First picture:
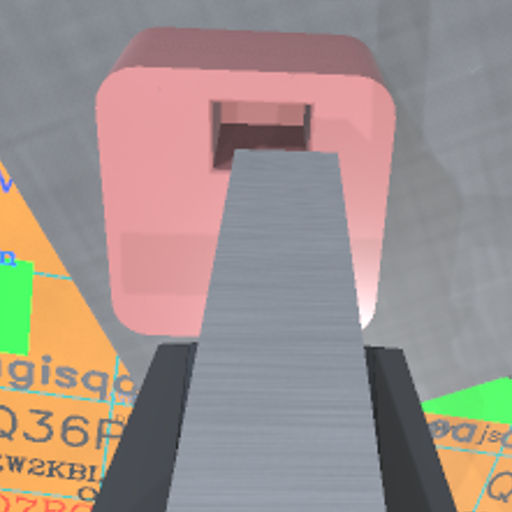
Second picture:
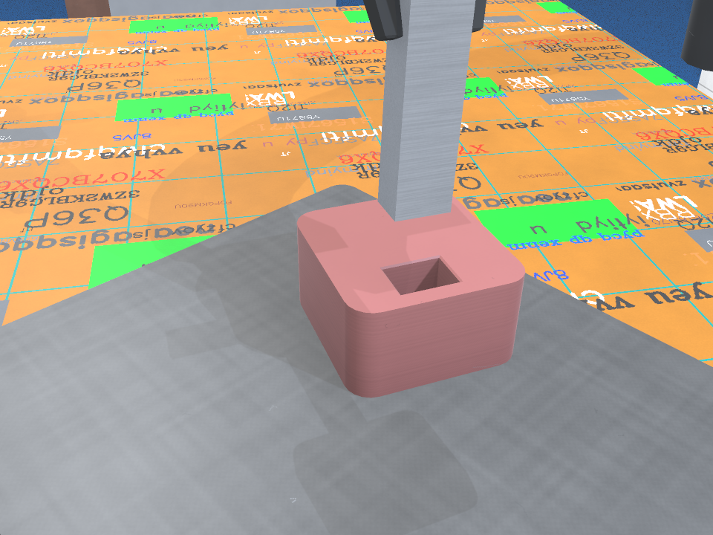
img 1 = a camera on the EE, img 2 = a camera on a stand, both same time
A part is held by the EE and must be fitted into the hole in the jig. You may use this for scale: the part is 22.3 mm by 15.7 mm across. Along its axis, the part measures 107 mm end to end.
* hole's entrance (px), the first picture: x=261, y=138
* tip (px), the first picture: x=285, y=184
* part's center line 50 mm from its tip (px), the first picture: x=282, y=310
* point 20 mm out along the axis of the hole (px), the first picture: x=260, y=169
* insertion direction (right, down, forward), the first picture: [-0.06, -0.47, 0.88]
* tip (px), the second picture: x=413, y=206
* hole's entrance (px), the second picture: x=420, y=274
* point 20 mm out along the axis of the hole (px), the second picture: x=423, y=231
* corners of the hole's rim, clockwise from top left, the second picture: x=382, y=268, x=439, y=256, x=460, y=280, x=401, y=293
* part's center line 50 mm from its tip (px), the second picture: x=425, y=74
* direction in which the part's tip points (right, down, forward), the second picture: [-0.04, 0.84, 0.55]
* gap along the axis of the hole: 32.8 mm
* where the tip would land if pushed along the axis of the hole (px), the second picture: x=409, y=280
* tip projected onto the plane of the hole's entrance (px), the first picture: x=283, y=131
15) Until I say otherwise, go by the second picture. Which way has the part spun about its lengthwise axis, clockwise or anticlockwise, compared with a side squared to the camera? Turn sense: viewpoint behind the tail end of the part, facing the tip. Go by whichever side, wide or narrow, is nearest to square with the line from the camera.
anticlockwise
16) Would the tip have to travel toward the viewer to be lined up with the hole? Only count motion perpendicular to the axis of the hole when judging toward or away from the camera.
no
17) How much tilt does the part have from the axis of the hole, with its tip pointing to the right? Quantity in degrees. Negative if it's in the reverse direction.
-1.5
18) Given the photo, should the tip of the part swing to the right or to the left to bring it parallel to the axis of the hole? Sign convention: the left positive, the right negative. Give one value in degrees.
-1.5
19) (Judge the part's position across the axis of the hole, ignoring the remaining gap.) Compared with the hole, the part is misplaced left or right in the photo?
Left
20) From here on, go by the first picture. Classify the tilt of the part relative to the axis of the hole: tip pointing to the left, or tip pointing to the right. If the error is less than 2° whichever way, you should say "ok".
ok
